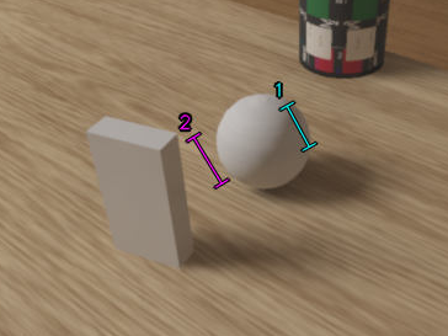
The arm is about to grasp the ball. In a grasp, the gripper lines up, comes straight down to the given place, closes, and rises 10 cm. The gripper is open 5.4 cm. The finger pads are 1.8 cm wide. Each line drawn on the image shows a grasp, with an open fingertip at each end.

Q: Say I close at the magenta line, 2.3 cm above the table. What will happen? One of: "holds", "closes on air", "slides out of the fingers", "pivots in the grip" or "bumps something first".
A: slides out of the fingers
